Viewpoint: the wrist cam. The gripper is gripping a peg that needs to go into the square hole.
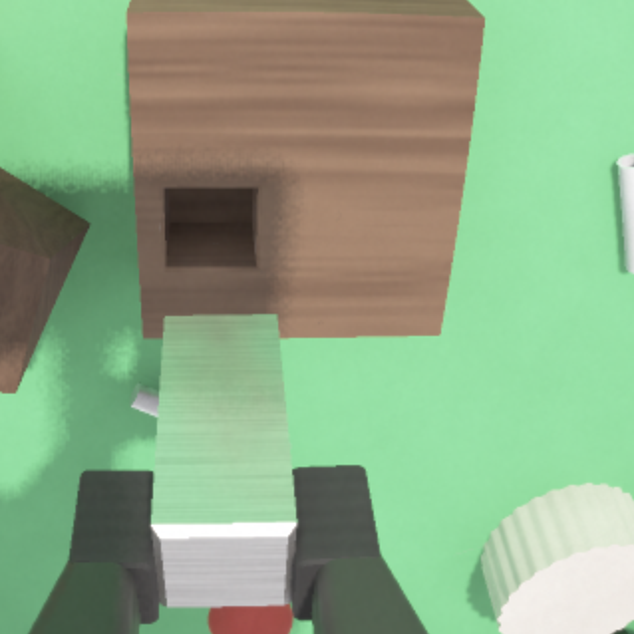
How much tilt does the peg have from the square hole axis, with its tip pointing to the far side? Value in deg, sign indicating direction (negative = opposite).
-2.0

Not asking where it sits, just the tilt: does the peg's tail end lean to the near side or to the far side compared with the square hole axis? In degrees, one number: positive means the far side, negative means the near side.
2.0

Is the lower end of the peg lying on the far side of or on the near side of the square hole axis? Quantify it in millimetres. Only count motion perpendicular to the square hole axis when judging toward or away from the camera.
Near side, 1.4 mm

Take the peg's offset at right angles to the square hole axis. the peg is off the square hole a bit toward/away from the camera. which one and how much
toward, 1.4 mm
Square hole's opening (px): (211, 230)
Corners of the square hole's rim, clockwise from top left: (163, 189), (258, 188), (256, 268), (166, 269)
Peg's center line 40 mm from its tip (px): (224, 553)
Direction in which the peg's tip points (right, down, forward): [-0.01, -0.54, 0.84]

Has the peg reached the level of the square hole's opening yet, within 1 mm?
No
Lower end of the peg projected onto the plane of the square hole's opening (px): (218, 223)
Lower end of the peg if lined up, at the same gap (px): (211, 360)
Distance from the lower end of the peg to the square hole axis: 2.2 mm
